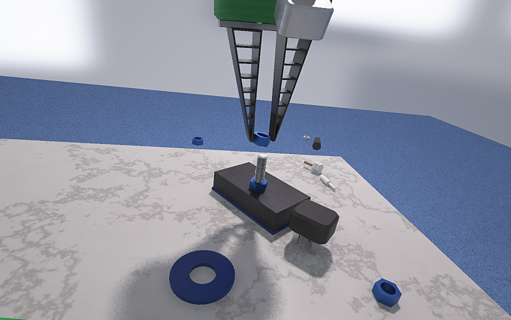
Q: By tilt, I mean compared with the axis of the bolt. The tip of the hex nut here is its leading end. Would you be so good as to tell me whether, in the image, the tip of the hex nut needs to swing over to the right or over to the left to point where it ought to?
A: It needs to swing 8.3° over to the right.

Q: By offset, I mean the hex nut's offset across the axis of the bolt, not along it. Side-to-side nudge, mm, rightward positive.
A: 5.0 mm

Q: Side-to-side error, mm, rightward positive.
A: -5.0 mm
